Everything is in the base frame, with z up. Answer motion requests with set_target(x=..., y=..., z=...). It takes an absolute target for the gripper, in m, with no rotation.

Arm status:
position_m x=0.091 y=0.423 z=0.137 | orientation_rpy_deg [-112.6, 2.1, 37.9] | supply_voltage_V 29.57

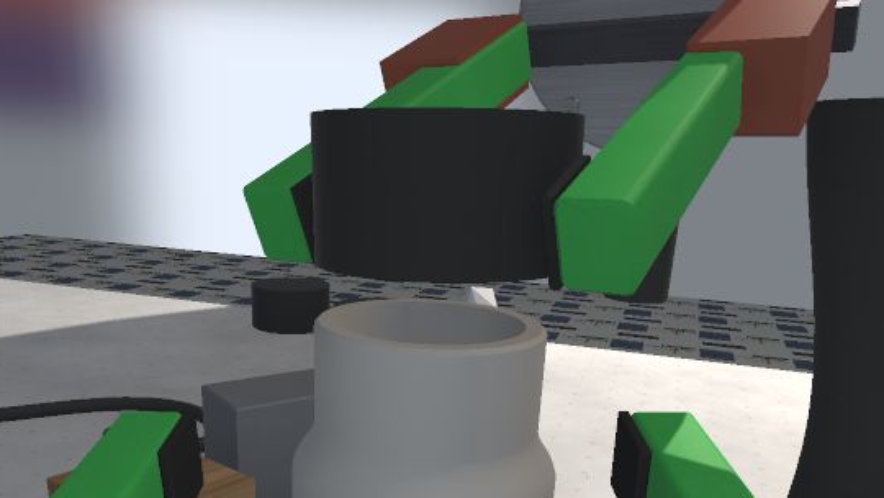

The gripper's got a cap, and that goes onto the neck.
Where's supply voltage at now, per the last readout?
29.57 V

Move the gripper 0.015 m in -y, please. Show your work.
Now at x=0.091 y=0.423 z=0.137
Move by x=0.000 y=-0.015 z=0.000
x: 0.091 + 0.000 = 0.091
y: 0.423 - 0.015 = 0.408
z: 0.137 + 0.000 = 0.137
Final answer: set_target(x=0.091, y=0.408, z=0.137)
